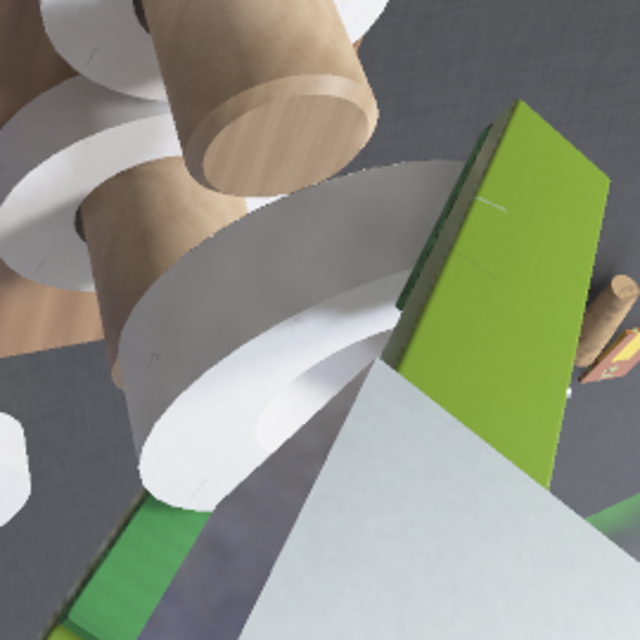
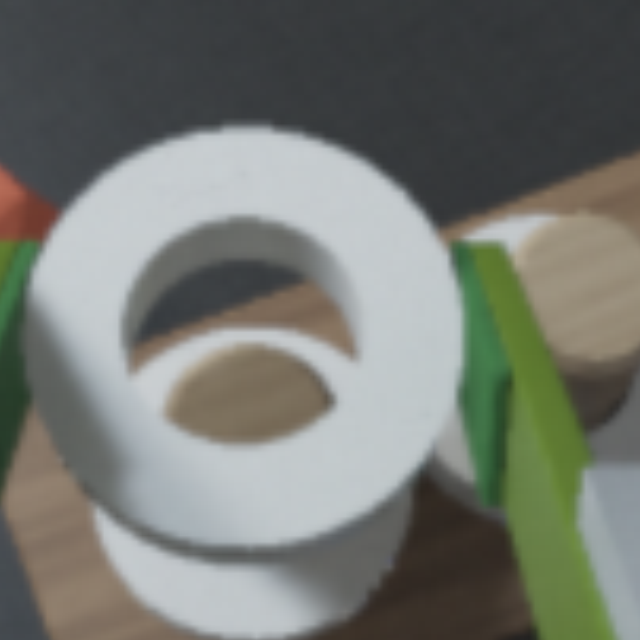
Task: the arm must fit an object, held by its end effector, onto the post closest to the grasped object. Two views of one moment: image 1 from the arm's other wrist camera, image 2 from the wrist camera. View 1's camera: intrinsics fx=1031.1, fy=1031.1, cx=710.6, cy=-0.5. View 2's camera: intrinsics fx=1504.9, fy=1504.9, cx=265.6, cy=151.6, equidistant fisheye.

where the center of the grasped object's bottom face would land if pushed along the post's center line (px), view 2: (246, 418)
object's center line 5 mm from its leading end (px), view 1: (359, 326)
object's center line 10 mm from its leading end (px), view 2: (243, 337)
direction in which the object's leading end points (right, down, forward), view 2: [0.00, 0.44, 0.90]
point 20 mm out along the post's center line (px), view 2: (249, 380)
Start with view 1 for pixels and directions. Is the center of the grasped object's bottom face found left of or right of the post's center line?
right
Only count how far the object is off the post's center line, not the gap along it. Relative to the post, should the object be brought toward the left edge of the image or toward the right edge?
It should be brought toward the left edge.
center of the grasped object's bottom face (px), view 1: (347, 290)
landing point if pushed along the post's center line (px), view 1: (297, 146)
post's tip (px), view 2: (250, 425)
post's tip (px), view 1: (289, 147)
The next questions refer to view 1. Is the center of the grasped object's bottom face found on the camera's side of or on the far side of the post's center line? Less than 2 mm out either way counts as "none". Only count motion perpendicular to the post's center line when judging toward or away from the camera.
none
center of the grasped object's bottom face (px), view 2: (244, 364)
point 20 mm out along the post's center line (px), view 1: (331, 273)
